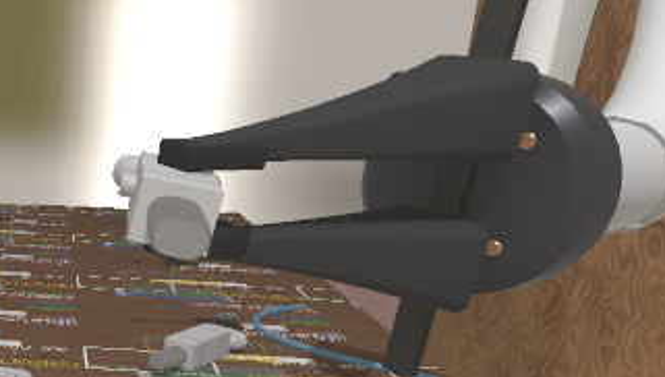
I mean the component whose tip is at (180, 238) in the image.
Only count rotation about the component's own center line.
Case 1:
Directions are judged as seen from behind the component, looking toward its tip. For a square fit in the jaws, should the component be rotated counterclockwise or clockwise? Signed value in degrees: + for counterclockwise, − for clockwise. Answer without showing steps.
-5.0

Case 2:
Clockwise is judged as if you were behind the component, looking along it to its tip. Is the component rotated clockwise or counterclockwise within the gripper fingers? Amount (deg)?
Counterclockwise, 5.0°
